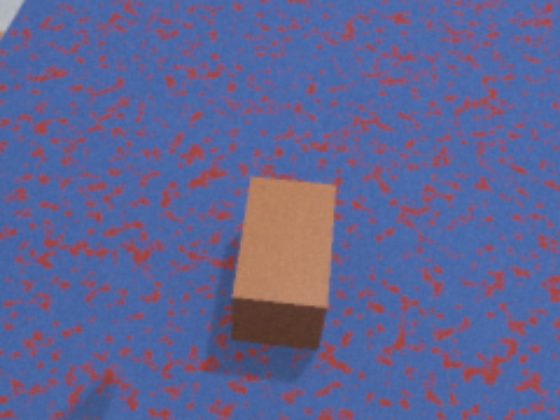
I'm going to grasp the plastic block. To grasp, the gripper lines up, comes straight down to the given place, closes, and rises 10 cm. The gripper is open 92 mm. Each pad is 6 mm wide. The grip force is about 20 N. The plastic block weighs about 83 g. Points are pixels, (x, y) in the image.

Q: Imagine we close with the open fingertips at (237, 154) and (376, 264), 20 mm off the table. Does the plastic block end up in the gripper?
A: No
